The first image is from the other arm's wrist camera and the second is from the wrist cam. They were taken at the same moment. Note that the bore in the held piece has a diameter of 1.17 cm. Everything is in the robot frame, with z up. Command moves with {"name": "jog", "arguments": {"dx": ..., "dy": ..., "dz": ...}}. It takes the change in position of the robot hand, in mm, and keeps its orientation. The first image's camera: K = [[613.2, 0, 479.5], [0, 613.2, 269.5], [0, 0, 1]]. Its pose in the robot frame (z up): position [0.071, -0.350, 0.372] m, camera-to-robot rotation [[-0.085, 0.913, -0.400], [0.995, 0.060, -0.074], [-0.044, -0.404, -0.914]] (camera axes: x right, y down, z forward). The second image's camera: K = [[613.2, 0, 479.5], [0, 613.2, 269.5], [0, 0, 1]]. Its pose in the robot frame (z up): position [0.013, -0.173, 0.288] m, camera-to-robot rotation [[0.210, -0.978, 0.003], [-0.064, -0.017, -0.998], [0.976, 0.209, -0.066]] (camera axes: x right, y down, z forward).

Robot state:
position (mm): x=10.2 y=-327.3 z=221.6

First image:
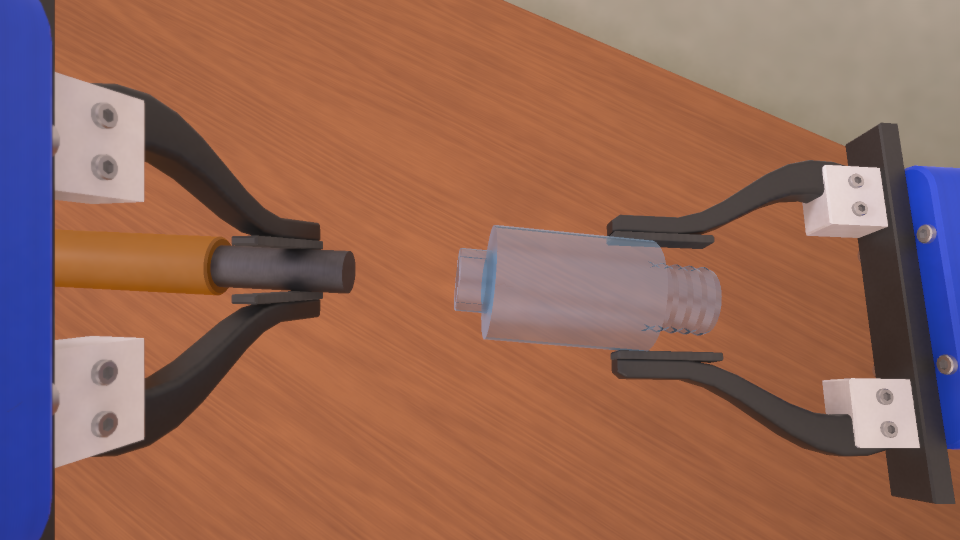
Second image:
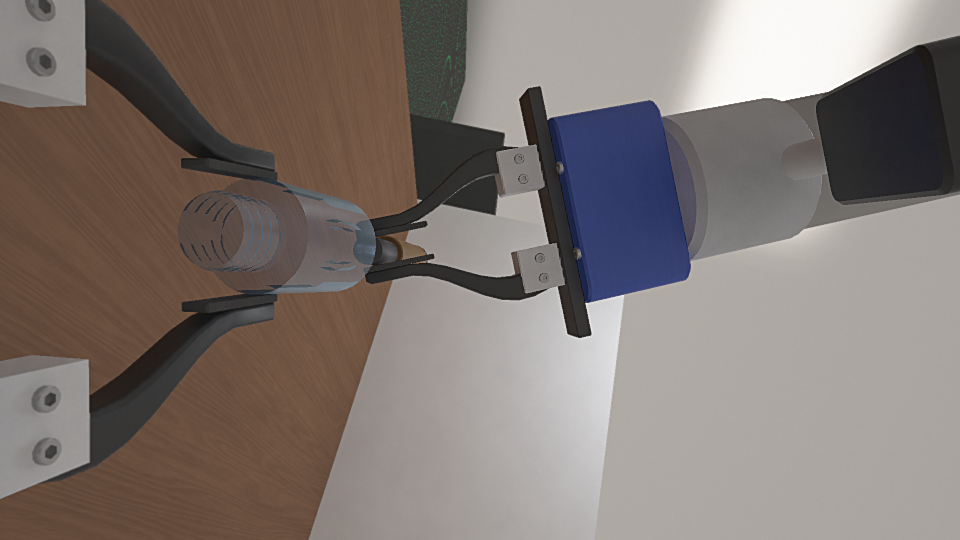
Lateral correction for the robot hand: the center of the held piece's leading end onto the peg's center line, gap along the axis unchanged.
{"name": "jog", "arguments": {"dx": 0.3, "dy": -0.1, "dz": 1.8}}
